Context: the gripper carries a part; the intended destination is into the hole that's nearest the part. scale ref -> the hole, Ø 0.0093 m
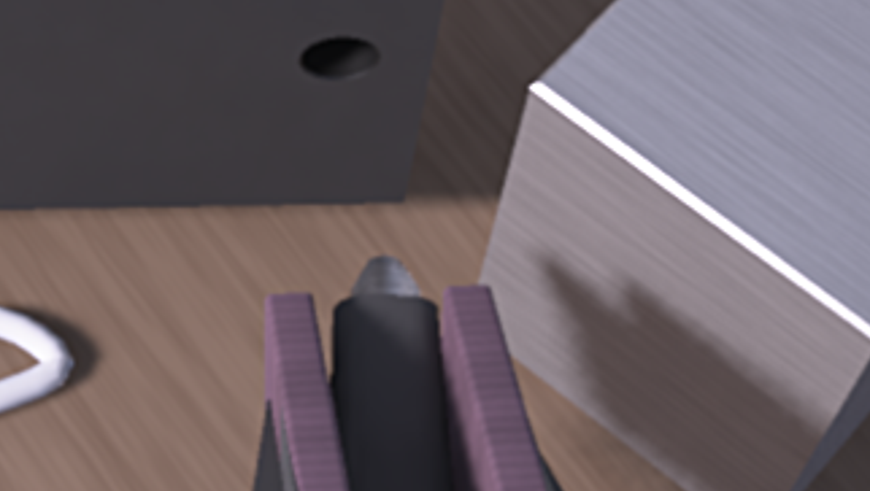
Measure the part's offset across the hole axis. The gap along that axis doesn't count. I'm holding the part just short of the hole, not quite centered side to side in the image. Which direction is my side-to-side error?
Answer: Rightward.
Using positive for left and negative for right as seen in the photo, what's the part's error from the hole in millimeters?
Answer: -4 mm
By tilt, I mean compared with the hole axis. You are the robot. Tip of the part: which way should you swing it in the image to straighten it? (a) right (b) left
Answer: b
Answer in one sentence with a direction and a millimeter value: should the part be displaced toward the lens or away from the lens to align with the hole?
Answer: It should be displaced 4 mm toward the lens.
